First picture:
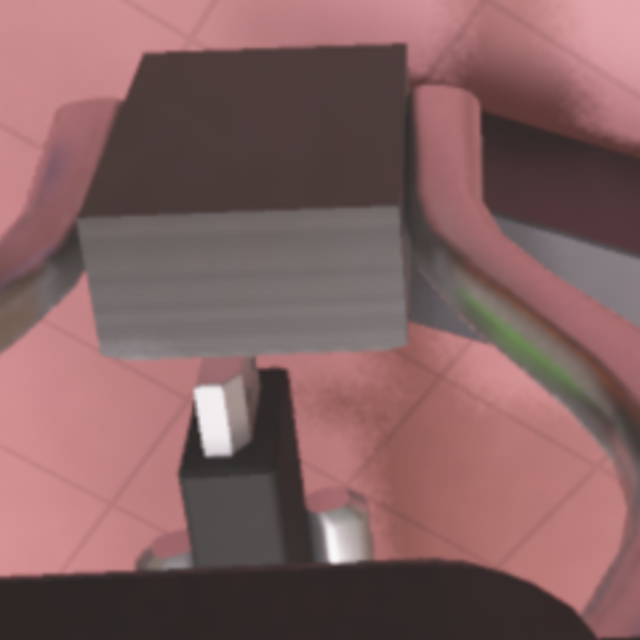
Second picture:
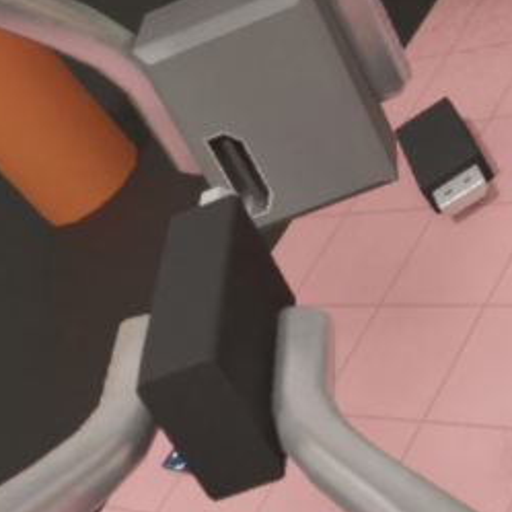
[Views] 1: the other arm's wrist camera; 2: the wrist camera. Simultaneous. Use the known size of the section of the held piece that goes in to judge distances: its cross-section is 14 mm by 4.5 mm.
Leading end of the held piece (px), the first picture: [224, 347]
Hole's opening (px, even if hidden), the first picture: [206, 240]
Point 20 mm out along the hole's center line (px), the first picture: [228, 400]
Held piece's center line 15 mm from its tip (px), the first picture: [241, 460]
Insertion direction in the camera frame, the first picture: [-0.02, -0.88, -0.48]
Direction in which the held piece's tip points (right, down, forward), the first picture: [-0.04, -0.88, -0.47]
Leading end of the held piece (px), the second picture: [239, 226]
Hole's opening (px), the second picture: [242, 174]
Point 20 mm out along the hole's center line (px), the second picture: [231, 244]
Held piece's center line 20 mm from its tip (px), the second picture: [229, 304]
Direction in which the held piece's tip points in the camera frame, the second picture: [-0.06, -0.60, 0.80]
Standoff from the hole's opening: 13.8 mm
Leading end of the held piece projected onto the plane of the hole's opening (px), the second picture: [246, 179]
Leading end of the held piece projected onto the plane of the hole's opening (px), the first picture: [209, 234]
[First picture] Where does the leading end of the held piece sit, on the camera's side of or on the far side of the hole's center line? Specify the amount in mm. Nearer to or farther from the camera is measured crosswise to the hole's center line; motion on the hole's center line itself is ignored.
1.0 mm to the far side
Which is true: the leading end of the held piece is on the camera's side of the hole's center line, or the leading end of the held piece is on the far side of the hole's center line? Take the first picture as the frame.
Far side
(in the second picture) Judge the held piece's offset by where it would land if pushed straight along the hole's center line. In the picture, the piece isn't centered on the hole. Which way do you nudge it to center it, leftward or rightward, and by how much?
Leftward, 0.7 mm
